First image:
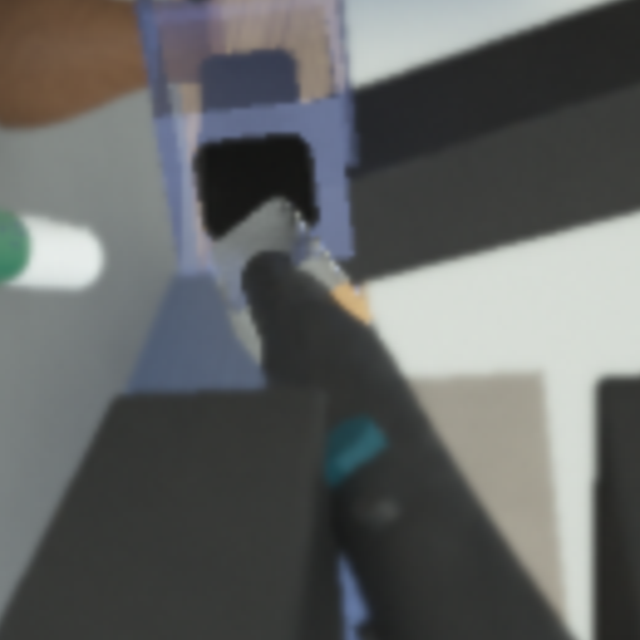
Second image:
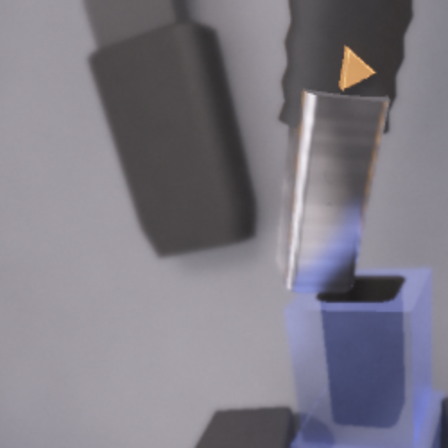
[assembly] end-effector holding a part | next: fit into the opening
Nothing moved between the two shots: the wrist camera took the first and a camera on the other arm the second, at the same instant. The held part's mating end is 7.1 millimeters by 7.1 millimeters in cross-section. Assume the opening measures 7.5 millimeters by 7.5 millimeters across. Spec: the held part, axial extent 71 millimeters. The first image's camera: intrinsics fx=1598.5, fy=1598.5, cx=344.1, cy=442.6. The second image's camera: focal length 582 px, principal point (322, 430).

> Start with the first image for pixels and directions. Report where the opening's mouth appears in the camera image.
(256, 189)

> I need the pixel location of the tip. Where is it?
(271, 261)

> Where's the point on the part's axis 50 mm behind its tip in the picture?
(423, 548)

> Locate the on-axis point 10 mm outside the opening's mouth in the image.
(261, 265)

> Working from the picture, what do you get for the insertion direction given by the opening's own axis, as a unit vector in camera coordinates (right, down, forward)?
[-0.07, -0.61, 0.79]

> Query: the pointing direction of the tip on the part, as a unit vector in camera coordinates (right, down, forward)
[-0.17, -0.34, 0.92]

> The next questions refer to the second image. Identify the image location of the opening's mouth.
(361, 287)

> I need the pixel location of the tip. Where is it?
(313, 275)

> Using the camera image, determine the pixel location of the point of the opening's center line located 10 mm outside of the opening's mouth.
(354, 184)

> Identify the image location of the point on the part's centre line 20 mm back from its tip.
(345, 50)

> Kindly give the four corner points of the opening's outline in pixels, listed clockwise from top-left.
(336, 275), (404, 275), (389, 301), (315, 300)

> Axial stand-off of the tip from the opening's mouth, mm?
1 mm

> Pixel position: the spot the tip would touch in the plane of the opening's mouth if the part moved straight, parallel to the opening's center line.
(314, 289)

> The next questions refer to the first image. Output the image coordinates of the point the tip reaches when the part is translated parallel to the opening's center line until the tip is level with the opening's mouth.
(270, 250)

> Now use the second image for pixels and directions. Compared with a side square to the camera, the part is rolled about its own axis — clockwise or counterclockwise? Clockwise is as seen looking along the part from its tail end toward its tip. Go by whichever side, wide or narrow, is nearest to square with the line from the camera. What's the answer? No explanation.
Counterclockwise

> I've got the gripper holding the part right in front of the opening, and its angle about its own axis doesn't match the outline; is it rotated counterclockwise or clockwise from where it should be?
It's rotated 30° counterclockwise from where it should be.

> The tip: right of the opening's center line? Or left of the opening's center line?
Left

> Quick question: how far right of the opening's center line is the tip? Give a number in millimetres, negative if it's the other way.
-5

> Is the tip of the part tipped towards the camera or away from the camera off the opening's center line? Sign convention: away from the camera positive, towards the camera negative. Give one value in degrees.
+12

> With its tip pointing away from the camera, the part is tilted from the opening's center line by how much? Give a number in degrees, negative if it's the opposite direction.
+12

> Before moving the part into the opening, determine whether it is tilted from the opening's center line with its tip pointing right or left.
Left

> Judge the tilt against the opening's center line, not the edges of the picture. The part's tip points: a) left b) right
a
